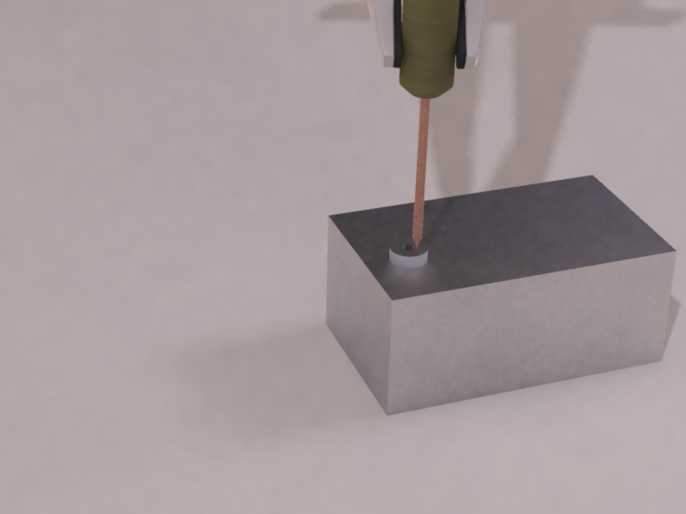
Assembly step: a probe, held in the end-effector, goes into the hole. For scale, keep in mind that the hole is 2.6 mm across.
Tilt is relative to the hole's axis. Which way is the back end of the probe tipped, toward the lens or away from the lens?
Toward the lens
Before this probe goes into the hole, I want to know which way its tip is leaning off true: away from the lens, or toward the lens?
Away from the lens
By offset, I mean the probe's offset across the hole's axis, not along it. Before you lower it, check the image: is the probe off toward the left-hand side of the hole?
No
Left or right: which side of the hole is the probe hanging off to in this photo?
right
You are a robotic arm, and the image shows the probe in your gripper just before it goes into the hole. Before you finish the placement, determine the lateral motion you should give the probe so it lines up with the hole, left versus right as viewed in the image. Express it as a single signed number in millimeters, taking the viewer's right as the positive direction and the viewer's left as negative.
-2 mm
